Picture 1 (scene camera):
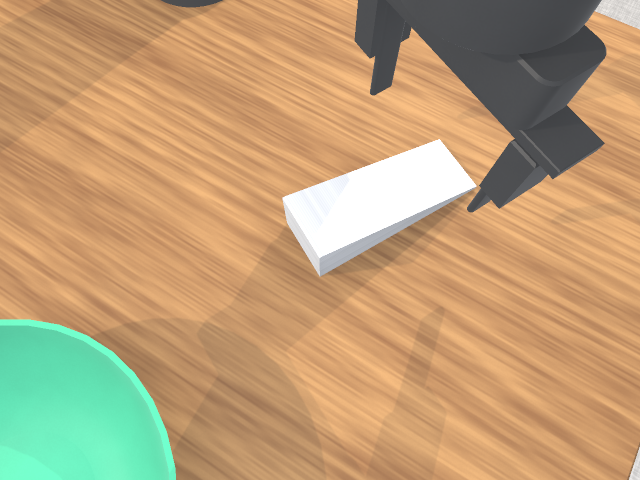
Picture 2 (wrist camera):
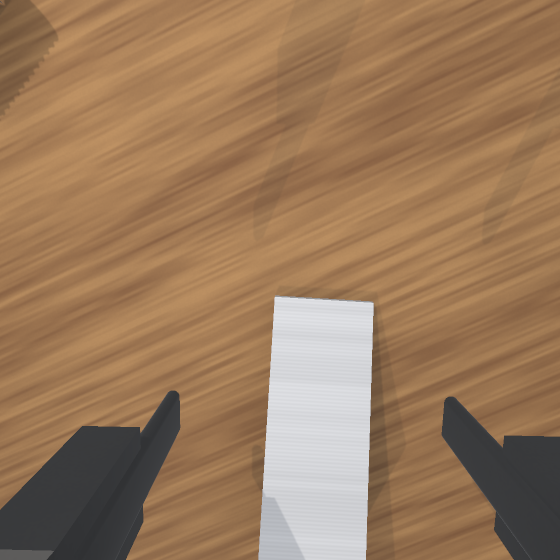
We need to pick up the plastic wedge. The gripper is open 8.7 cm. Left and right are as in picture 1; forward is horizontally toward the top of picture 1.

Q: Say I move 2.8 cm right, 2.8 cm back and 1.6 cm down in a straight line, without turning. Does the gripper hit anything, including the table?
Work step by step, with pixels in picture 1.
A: Path of the gripper's tip: (426, 144) to (471, 201)
Height above the table: 4.2 cm to 2.6 cm
Nothing is in the way.
Answer: No
